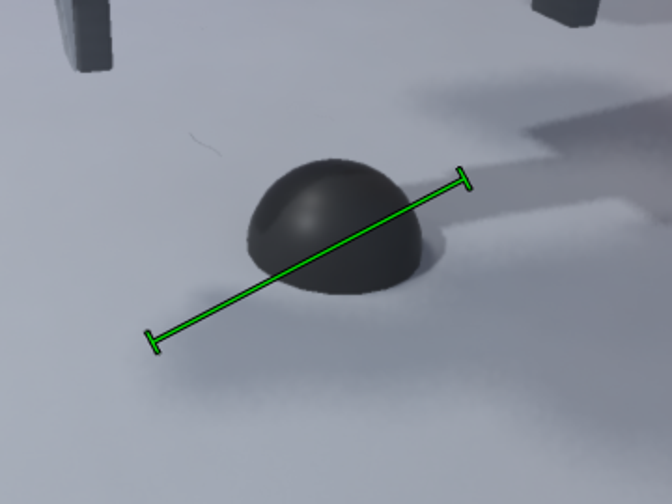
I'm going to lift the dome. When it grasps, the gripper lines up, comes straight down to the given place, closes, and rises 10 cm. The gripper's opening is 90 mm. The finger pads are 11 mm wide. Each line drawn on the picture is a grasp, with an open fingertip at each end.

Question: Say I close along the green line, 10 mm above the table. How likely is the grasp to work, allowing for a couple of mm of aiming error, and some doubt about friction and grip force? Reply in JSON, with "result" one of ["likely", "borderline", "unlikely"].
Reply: {"result": "unlikely"}
